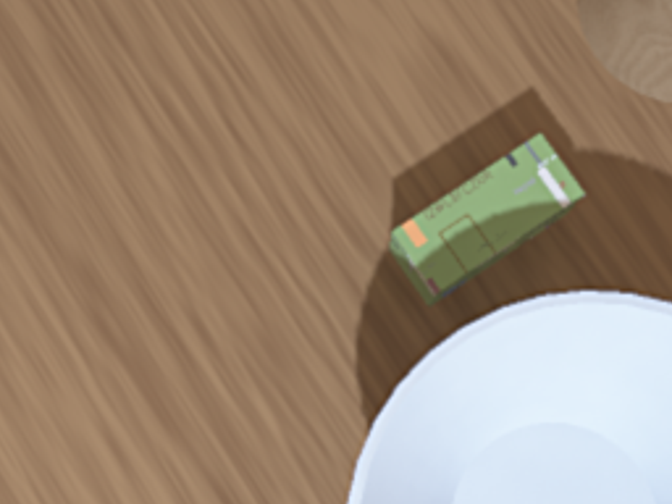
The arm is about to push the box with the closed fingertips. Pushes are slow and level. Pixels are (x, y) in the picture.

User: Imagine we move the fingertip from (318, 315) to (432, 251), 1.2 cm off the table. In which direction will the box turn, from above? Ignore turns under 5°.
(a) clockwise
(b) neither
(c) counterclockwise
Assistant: b
